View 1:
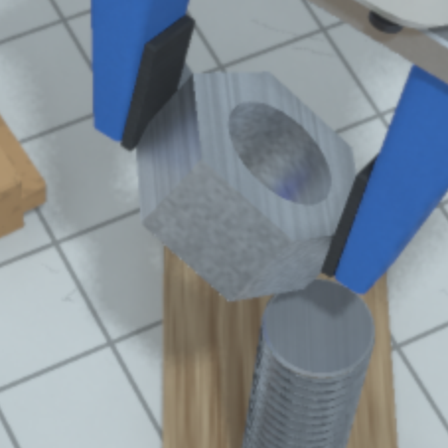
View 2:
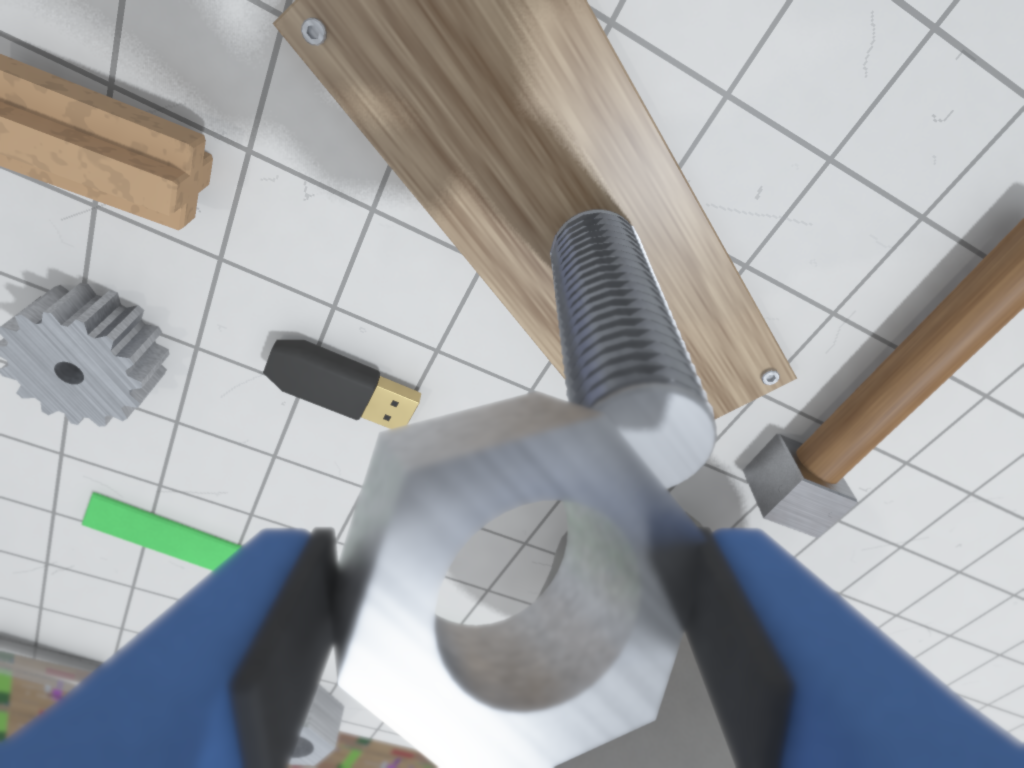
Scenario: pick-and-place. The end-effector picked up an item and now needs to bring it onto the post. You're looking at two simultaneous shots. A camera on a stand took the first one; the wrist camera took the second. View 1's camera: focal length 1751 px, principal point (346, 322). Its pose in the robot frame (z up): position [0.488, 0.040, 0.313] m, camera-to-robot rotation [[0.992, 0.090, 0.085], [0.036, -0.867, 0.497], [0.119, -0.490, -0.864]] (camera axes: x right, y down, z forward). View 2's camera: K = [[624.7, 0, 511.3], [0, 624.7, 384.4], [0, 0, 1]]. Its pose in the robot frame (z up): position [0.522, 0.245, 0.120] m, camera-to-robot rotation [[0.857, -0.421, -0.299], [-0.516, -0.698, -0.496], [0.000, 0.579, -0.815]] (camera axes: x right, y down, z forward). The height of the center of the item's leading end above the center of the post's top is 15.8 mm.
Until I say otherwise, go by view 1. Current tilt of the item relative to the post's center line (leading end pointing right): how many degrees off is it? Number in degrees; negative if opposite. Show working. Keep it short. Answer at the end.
Leading end at (219, 215)
10 mm back along its center line: (254, 179)
If it were straight, that would be at (222, 181)
The difference has a component of 30.9 px right
At about 6.27 px/mm, that's 30.9 / 6.27 = 4.9 mm
Its tail end leans asin(4.9 / 10) = 29° that way, so its leading end points left
Answer: -29
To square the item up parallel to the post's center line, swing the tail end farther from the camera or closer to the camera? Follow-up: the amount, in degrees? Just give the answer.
17 degrees closer
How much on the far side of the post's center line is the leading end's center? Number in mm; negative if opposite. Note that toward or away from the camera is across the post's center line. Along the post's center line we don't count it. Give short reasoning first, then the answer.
View 1: leading end at (219, 215), post at (319, 325)
View 2: leading end at (488, 541), post at (646, 445)
Let g be the gap along the axis, d the offset away from view 1's camera, and s the offset to the right in view 1
s ≈ -19.3 mm
In view 1 it looks 14.2 mm out along the axis: 0.5 g + 0.86 d + 0.06 s = 14.2
In view 2 it looks 6.6 mm out along the axis: 0.67 g - 0.73 d - 0.11 s = 6.6
Solving: g = 16.0 mm, d = 8.6 mm
Answer: 8.6
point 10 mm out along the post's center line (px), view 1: (325, 295)
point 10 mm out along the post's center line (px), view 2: (660, 498)
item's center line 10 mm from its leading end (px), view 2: (517, 576)
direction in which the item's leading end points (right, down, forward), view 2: [-0.33, -0.12, 0.94]
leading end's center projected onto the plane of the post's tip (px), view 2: (491, 451)
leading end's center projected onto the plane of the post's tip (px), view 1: (214, 265)
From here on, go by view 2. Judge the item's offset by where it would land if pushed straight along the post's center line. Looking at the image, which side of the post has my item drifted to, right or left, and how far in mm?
Left, 21.0 mm
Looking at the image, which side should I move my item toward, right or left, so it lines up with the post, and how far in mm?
Right, 21.0 mm
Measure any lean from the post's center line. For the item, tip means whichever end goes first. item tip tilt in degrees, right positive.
-23
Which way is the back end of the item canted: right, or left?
It's canted right.
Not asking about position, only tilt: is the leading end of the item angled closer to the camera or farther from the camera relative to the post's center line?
farther
